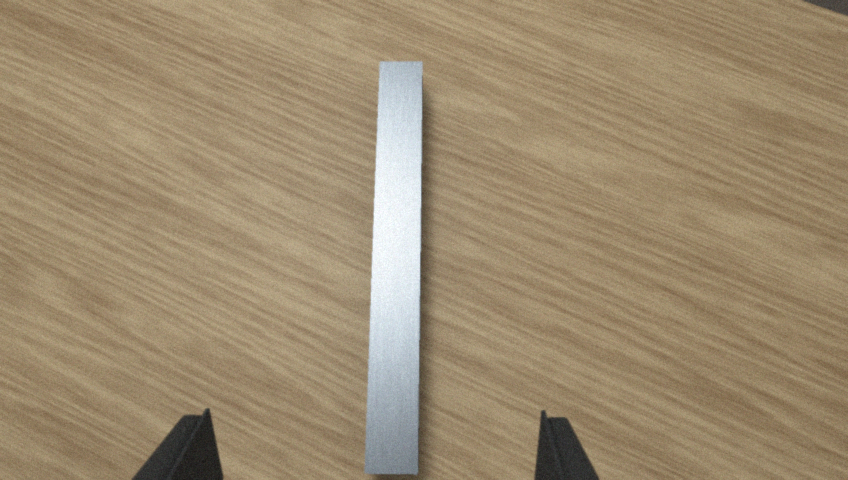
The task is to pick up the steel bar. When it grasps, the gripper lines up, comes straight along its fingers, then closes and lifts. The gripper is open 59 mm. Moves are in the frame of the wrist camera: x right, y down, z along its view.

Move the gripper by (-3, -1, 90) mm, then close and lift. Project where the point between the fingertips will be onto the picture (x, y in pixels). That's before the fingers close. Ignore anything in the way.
(391, 344)

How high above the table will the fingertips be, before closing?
25 mm

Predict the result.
The fingers miss it, and close on air.

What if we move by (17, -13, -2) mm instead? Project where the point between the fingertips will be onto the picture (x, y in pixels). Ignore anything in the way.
(470, 374)

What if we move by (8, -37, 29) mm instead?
(422, 241)

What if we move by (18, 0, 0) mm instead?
(477, 444)

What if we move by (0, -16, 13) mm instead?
(382, 341)

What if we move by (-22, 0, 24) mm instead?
(290, 405)

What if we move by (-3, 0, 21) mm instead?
(369, 410)

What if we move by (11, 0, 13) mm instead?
(435, 422)
